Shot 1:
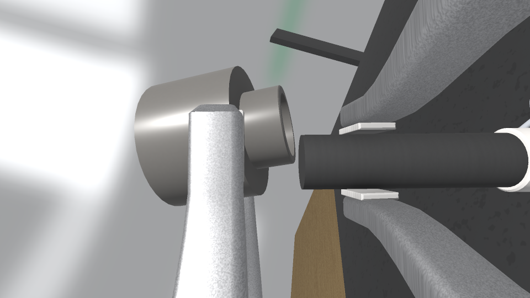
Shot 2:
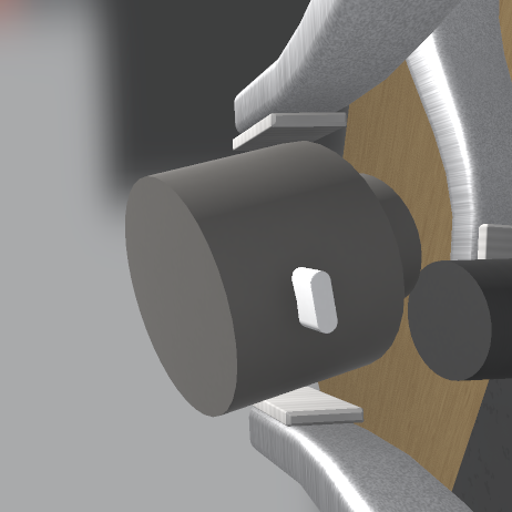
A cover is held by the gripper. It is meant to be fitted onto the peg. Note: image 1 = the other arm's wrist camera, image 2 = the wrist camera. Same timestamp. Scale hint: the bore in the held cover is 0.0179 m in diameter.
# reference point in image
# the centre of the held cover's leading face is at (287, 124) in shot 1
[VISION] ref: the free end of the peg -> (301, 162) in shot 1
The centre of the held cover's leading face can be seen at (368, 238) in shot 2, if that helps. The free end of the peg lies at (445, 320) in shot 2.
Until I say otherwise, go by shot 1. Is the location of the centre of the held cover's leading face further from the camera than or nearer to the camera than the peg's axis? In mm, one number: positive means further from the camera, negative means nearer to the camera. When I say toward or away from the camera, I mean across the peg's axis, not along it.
-12
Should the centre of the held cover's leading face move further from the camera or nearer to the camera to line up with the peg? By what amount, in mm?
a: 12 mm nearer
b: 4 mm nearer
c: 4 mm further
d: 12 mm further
d
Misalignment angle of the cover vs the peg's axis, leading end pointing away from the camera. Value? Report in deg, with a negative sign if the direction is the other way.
-12
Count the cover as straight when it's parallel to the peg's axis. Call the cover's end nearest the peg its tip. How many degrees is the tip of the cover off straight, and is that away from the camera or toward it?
12°, toward the camera
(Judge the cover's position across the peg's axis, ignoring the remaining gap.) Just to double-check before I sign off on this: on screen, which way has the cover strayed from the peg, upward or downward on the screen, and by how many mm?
Upward, 11 mm
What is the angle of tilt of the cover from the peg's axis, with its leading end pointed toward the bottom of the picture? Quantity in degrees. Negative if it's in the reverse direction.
-9
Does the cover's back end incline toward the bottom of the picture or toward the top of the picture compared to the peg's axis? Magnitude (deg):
9 deg down
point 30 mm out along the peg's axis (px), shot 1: (207, 163)
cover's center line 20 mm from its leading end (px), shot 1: (221, 136)
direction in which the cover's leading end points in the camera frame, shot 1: [0.96, -0.16, -0.21]
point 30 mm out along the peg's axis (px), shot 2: (245, 328)
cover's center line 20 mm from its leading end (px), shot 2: (260, 269)
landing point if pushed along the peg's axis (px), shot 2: (397, 238)
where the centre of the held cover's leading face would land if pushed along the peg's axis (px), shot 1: (306, 124)
